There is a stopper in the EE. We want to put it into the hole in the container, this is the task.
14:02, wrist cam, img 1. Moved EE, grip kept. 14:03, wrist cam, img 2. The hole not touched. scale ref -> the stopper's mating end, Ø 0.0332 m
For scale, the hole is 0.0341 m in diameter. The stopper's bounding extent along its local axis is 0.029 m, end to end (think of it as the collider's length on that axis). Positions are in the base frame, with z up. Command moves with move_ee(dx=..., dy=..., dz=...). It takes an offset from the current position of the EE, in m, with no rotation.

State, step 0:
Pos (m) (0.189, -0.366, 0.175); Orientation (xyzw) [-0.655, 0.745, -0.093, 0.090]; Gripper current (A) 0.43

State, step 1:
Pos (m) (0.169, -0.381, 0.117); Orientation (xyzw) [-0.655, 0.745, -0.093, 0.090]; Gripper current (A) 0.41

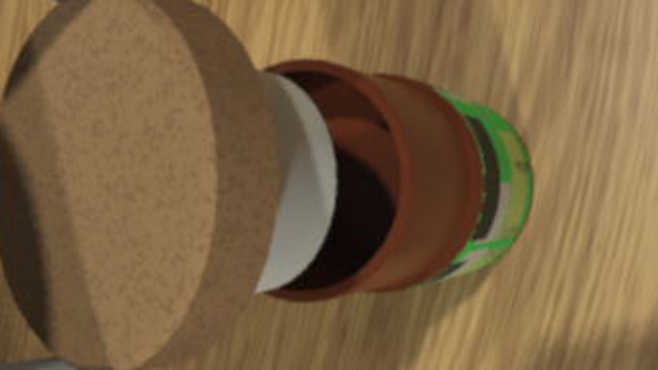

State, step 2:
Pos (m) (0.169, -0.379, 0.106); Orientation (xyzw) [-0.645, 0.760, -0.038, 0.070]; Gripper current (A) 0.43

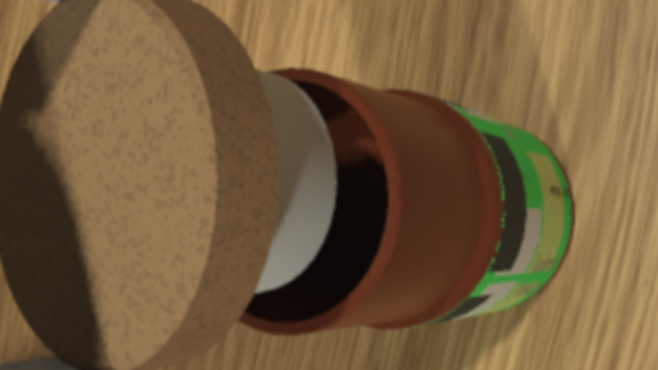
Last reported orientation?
[-0.645, 0.760, -0.038, 0.070]

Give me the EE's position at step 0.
(0.189, -0.366, 0.175)

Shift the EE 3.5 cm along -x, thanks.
move_ee(dx=-0.035, dy=0.000, dz=0.000)
